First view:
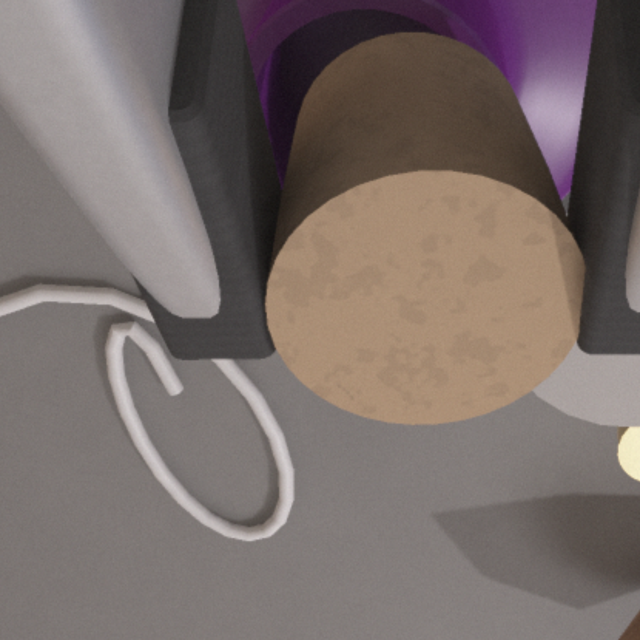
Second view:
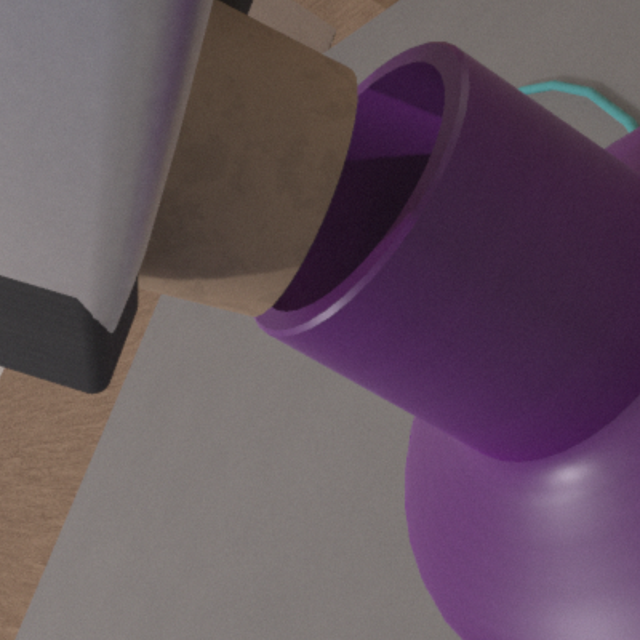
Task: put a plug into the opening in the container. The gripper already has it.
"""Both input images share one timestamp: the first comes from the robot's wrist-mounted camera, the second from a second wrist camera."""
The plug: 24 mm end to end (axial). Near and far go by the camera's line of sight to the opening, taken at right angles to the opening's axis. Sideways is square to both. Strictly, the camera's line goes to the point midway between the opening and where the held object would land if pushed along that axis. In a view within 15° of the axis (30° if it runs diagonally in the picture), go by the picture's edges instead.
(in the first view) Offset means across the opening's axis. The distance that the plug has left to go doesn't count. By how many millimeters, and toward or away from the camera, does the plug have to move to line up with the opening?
2 mm away from the camera.
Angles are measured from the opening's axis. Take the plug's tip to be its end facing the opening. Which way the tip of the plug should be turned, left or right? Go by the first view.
It should be turned to the right.
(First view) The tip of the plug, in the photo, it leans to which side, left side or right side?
left
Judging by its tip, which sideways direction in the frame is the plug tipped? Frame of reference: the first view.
Left
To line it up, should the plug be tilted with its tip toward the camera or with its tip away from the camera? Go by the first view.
Tilt it 10° with its tip away from the camera.
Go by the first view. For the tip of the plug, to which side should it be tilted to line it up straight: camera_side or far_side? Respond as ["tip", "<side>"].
["tip", "far_side"]
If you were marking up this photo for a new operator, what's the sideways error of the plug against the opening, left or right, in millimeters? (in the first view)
Right, 4 mm
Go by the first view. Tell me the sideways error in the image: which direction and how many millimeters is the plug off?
Right, 4 mm
